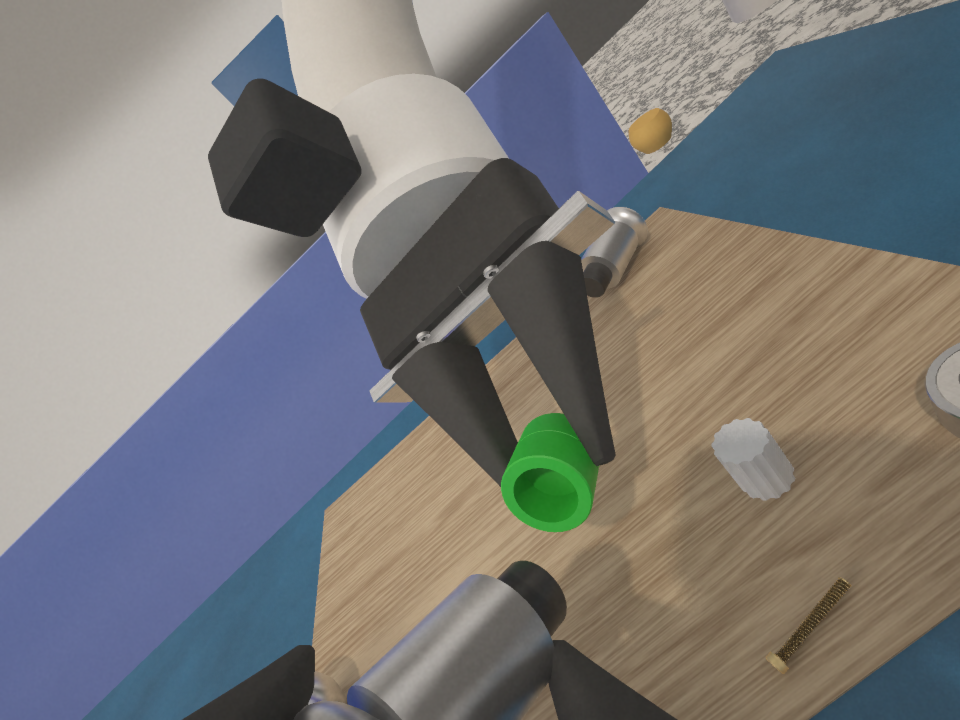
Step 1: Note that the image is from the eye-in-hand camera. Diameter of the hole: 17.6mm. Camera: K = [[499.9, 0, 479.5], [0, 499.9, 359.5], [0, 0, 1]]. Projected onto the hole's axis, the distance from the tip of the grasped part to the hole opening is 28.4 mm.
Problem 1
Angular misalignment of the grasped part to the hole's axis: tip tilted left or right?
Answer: right
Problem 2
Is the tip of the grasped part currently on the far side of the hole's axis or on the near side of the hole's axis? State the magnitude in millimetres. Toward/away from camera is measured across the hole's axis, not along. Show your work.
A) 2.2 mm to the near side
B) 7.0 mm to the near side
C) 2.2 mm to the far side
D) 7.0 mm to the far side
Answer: Tip at (537, 590), hole at (545, 495)
Gap along the axis ≈ 28.4 mm
Pushed straight in, it lands at (559, 507)
Its miss has a component of 6.6 px to the far side
Scale that way ≈ 2.94 px/mm
Offset = 6.6 / 2.94 = 2.2 mm
Answer: C
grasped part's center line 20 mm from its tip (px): (479, 657)
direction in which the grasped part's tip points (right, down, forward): [0.64, -0.31, 0.71]
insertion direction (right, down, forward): [0.31, -0.38, 0.87]
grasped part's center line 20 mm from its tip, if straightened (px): (514, 676)
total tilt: 22 degrees
